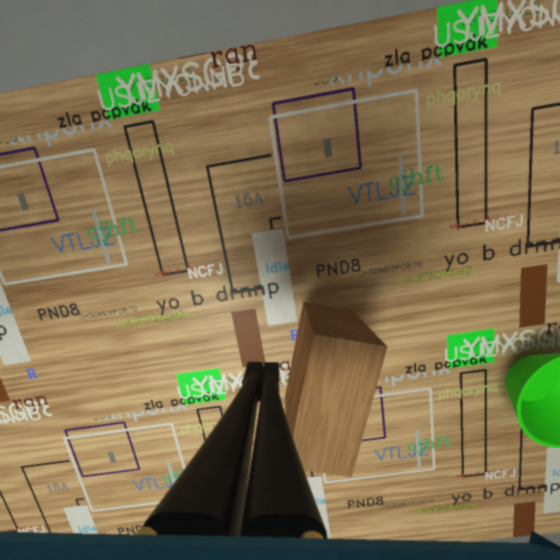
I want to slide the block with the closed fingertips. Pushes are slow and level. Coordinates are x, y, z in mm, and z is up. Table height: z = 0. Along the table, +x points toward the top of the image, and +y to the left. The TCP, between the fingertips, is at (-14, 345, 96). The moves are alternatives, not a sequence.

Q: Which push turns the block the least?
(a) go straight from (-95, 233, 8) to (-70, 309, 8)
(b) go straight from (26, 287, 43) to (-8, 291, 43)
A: (b)
